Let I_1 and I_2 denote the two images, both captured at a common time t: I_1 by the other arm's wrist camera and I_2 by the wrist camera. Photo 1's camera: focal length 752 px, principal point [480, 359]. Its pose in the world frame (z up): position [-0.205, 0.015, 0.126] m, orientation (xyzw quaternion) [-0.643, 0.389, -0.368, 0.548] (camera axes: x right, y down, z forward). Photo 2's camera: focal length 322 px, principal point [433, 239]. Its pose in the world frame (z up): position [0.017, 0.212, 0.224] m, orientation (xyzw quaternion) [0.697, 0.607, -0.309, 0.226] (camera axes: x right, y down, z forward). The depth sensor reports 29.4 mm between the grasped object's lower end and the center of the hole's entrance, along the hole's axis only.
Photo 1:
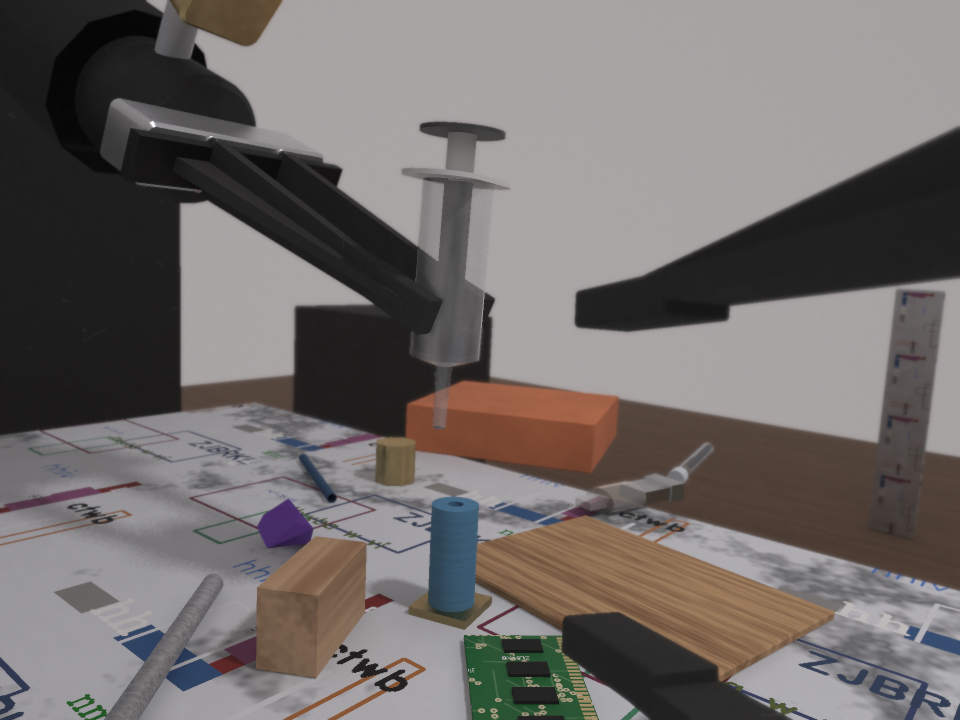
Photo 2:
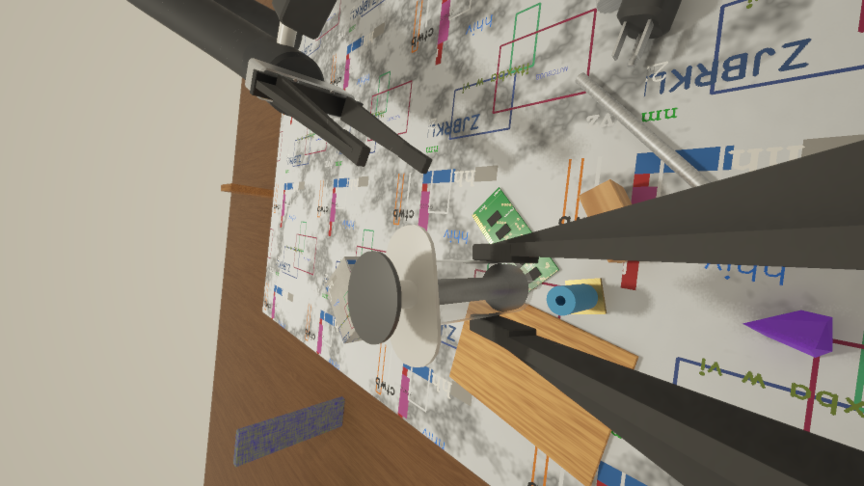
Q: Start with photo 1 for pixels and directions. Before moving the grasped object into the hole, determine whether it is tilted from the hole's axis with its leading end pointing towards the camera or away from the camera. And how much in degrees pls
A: 1° away
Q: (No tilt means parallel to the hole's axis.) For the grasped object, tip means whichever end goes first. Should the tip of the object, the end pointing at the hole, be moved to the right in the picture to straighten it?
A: Yes
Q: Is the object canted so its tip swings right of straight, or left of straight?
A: Left
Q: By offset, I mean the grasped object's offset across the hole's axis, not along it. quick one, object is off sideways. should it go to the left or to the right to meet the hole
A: to the right
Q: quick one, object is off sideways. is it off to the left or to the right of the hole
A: to the left
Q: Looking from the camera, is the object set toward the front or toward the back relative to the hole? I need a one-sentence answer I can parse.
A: It is set toward the front.
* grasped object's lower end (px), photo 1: [439, 427]
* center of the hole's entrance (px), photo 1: [455, 504]
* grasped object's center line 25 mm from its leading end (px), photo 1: [444, 355]
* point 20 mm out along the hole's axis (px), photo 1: [457, 449]
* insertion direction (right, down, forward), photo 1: [-0.05, 0.99, 0.13]
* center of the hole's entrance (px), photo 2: [560, 300]
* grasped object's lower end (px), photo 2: [538, 284]
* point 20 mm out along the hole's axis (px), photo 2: [544, 303]
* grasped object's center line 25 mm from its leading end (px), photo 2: [510, 286]
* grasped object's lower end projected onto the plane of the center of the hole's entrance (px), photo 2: [562, 282]
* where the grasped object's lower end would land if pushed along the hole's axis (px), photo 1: [435, 510]
